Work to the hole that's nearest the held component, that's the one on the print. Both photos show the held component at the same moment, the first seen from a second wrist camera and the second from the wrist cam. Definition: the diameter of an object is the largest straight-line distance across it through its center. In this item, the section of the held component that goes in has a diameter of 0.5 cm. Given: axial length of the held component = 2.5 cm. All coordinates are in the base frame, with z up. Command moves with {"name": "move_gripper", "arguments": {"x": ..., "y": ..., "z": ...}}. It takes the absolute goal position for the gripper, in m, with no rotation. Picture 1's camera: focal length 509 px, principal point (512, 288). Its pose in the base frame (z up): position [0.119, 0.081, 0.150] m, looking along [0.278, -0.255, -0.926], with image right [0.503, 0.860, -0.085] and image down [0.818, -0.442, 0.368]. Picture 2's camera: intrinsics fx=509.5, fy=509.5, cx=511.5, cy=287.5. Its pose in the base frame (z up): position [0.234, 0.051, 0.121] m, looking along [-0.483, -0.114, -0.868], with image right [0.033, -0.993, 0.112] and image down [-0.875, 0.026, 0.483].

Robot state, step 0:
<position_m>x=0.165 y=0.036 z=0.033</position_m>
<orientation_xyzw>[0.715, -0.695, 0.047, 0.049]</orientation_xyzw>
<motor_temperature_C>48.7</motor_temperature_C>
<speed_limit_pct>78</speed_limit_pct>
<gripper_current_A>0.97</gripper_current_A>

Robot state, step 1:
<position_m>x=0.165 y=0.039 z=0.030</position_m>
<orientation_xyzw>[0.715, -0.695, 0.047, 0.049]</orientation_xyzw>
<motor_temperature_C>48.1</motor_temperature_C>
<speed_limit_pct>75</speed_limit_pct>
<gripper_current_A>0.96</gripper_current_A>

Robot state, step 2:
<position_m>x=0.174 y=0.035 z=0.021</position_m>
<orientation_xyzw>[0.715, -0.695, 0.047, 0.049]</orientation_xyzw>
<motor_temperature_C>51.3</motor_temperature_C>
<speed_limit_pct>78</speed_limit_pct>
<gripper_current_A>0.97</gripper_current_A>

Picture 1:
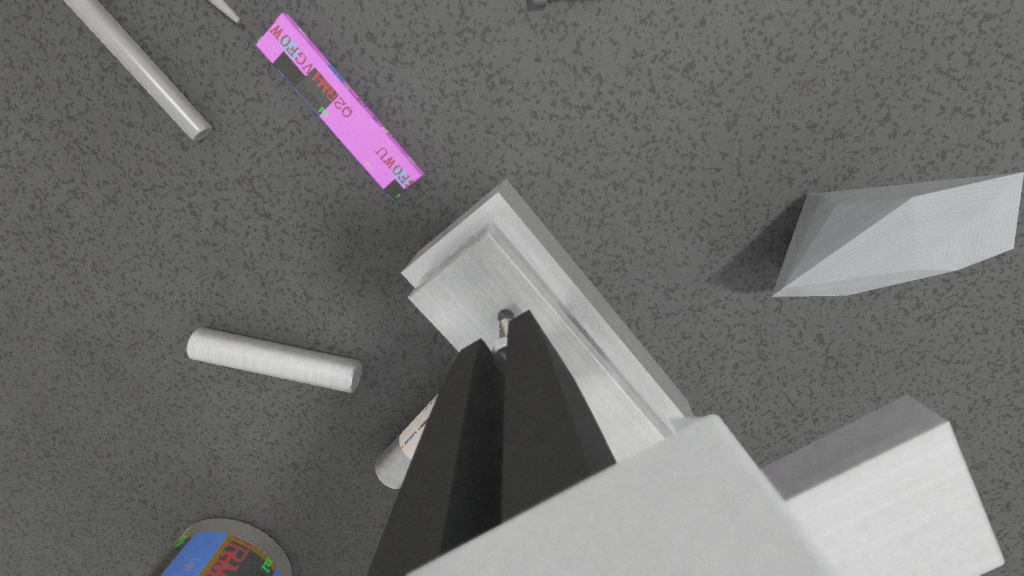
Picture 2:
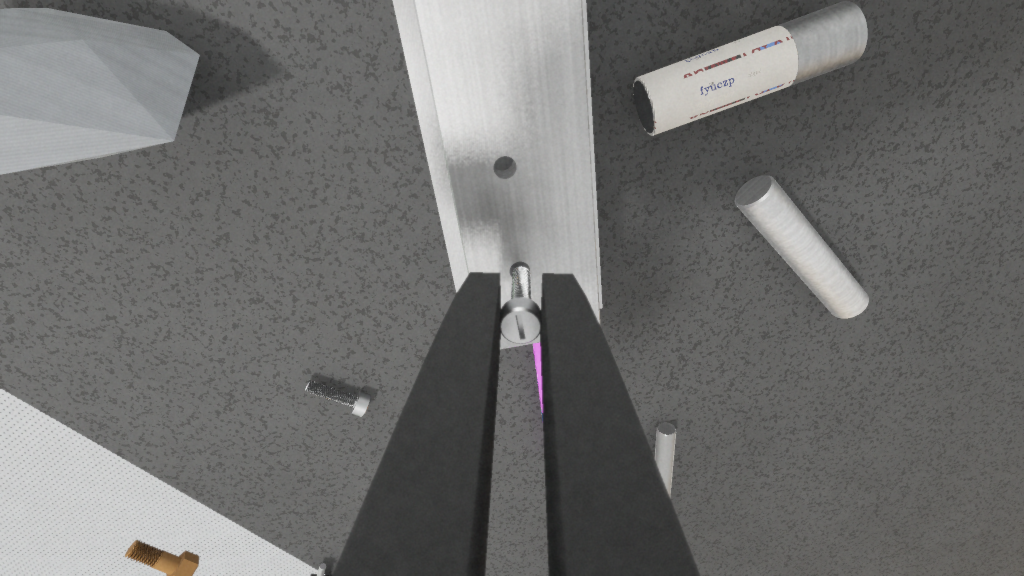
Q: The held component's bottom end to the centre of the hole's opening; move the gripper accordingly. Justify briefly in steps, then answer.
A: Now at x=0.174 y=0.035 z=0.021
Move by x=-0.001 y=0.000 z=-0.004
x: 0.174 - 0.001 = 0.173
y: 0.035 + 0.000 = 0.035
z: 0.021 - 0.004 = 0.017
Answer: {"name": "move_gripper", "arguments": {"x": 0.173, "y": 0.035, "z": 0.017}}
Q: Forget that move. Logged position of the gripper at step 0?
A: x=0.165 y=0.036 z=0.033
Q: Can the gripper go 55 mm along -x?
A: {"name": "move_gripper", "arguments": {"x": 0.119, "y": 0.035, "z": 0.021}}
